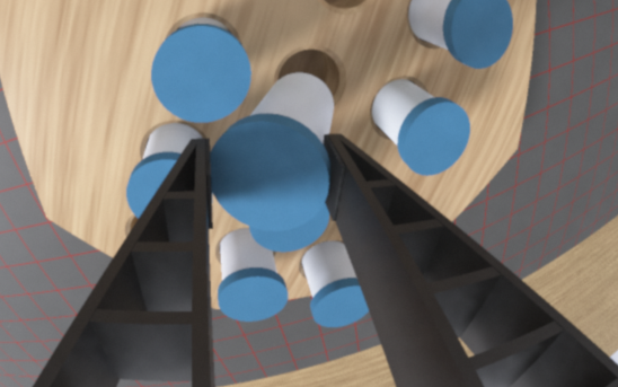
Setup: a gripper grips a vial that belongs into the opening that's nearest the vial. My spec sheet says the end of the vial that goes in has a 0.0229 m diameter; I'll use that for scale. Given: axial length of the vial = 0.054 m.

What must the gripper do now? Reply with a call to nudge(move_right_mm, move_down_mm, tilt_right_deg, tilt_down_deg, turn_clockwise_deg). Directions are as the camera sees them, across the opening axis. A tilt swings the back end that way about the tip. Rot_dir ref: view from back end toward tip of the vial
nudge(5.8, -5.0, 21, 1, 0)
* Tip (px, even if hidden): (300, 104)
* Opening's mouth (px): (310, 82)
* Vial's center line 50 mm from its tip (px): (269, 172)
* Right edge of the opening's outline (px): (341, 81)
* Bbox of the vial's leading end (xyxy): [271, 75, 330, 132]
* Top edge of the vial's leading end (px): (302, 75)
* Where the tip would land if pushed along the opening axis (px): (294, 95)
